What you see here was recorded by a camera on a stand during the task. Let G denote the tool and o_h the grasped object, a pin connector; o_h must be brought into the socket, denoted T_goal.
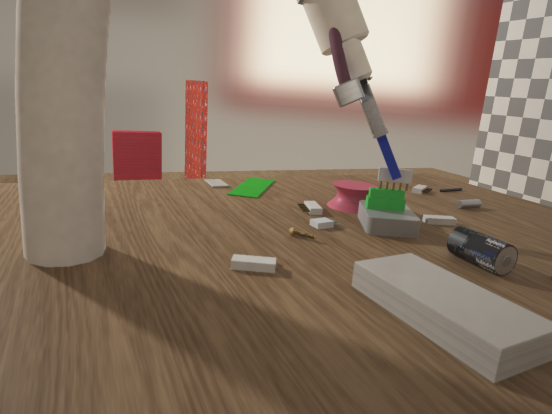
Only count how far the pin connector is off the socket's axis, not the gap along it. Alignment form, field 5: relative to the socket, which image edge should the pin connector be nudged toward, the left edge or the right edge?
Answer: Left edge
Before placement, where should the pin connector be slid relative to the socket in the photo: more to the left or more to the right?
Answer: It should be slid more to the left.
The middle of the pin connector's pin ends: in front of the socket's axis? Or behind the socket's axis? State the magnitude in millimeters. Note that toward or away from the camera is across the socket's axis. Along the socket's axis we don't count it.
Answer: Hard to tell from this view: somewhere between 12.0 mm in front and 14.0 mm behind. I'd look again from closer, or from another side.
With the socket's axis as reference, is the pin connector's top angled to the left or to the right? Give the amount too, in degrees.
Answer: 1 degree left
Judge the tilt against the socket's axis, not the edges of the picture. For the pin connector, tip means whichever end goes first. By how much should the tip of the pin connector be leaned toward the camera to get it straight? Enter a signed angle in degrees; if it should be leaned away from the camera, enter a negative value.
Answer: -4°
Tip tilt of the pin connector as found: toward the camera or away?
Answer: As found, the tip is tilted 4° toward the camera.
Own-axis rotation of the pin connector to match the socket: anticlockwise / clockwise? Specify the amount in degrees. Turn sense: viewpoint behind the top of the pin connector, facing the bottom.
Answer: 9 degrees anticlockwise
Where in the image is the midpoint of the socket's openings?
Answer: [387, 189]
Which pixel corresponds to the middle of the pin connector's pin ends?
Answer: [393, 189]
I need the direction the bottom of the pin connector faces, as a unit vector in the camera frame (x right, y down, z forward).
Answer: [-0.07, 0.98, 0.20]
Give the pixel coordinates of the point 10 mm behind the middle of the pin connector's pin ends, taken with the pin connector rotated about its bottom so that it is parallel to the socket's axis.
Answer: [394, 182]
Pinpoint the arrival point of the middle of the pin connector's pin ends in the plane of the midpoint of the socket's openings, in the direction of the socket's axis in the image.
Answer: [393, 190]
